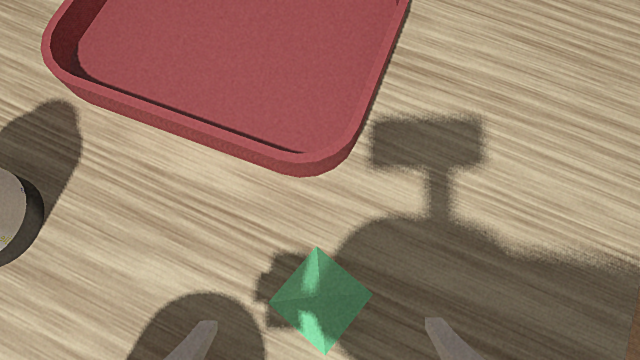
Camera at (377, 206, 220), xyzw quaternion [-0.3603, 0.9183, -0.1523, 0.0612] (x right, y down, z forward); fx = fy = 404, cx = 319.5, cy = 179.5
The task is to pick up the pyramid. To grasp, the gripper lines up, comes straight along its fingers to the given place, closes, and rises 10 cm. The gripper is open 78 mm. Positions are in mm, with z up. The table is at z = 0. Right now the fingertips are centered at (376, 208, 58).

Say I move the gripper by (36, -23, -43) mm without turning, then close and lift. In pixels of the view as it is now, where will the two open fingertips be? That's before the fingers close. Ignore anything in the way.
(224, 237) and (376, 235)

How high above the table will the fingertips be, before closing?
15 mm

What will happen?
The fingers miss it, and close on air.

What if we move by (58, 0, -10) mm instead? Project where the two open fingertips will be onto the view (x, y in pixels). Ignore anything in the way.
(131, 227) and (312, 224)
